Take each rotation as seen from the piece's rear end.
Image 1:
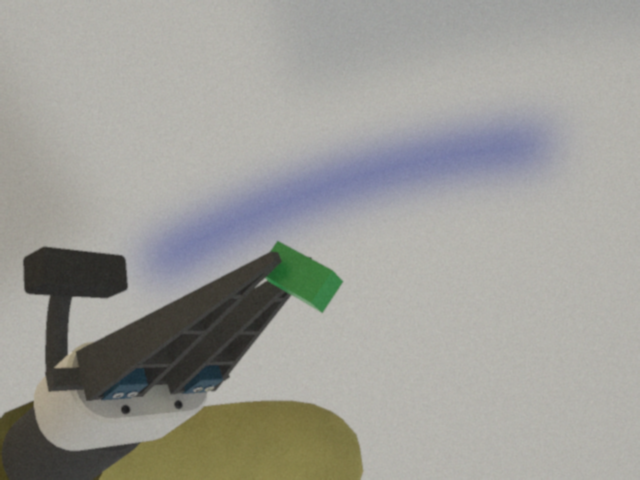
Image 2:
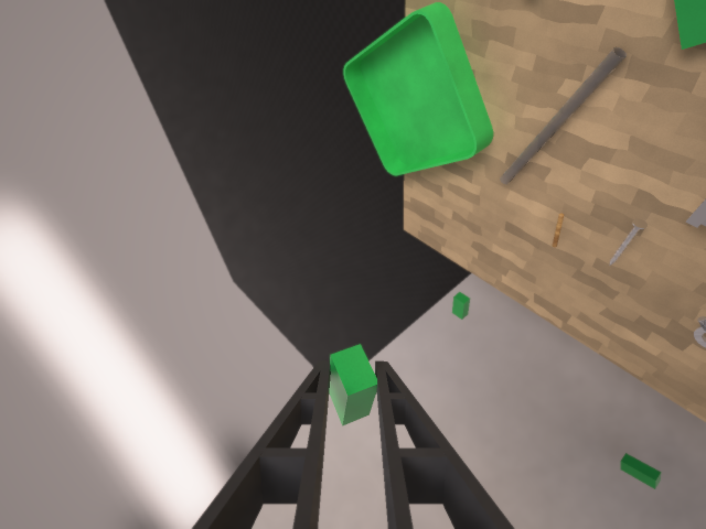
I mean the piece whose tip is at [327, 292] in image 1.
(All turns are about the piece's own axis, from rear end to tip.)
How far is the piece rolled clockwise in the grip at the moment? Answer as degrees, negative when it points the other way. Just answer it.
-23.3
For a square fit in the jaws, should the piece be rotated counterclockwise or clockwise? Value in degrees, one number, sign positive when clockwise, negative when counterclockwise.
23.3
